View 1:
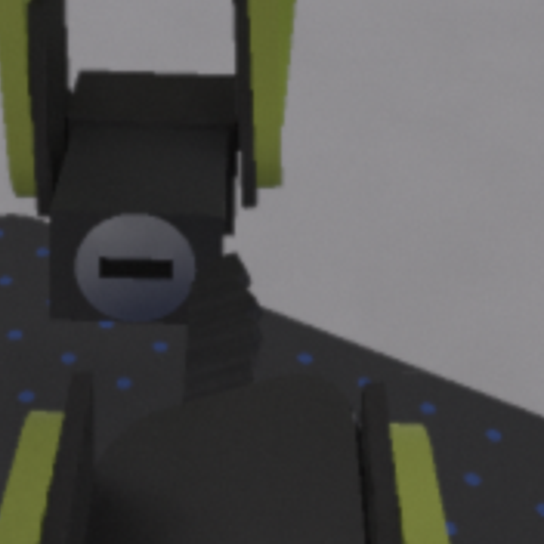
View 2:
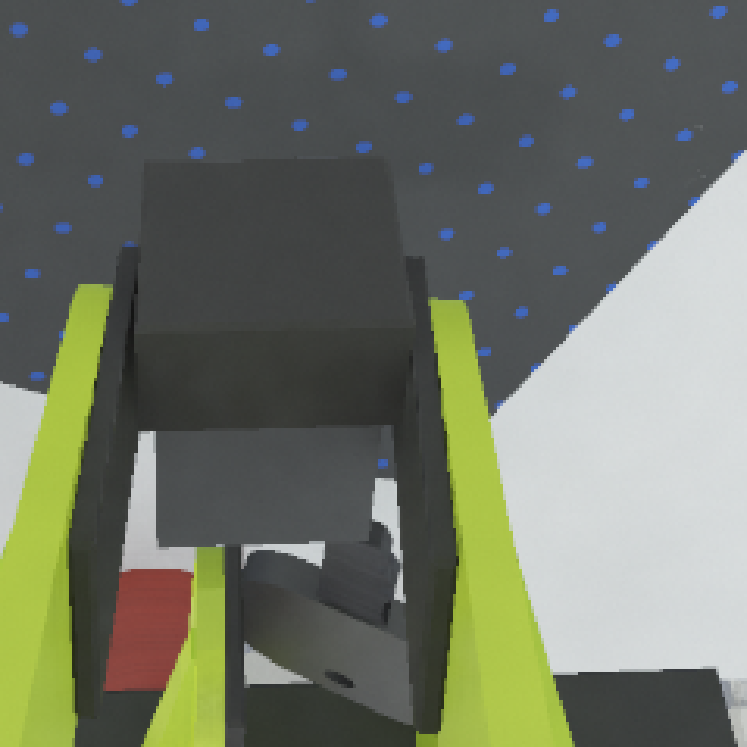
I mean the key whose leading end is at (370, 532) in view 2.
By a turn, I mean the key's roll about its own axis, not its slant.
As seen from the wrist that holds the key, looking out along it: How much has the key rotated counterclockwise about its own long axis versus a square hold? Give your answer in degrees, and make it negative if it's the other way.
22
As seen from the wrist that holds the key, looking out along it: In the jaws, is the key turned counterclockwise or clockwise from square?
counterclockwise
